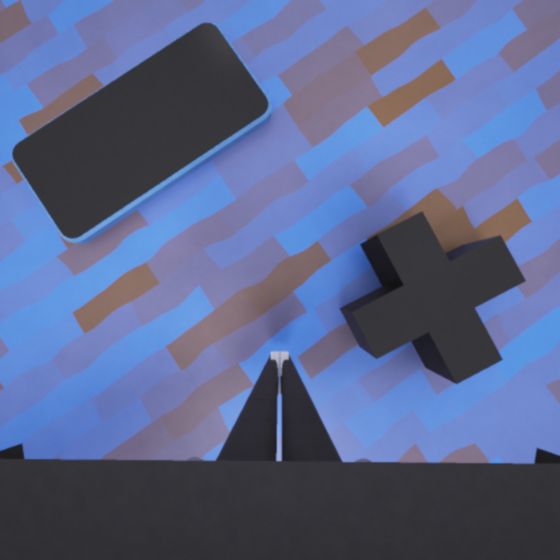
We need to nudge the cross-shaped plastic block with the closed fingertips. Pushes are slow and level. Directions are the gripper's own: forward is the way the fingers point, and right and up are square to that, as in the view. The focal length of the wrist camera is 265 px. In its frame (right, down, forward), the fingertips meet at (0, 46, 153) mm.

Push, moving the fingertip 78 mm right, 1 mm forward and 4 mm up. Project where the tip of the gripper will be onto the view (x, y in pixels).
(415, 353)

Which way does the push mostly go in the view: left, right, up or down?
right

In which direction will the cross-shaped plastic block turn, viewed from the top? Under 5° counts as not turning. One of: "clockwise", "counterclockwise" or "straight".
counterclockwise

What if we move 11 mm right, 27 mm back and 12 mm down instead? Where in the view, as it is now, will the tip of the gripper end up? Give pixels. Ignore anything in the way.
(303, 407)

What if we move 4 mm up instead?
(279, 353)

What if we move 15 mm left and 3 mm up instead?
(253, 353)

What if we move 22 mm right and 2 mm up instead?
(318, 356)

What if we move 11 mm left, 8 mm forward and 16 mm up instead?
(261, 328)

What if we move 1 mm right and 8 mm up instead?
(280, 346)

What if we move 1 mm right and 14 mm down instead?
(280, 381)
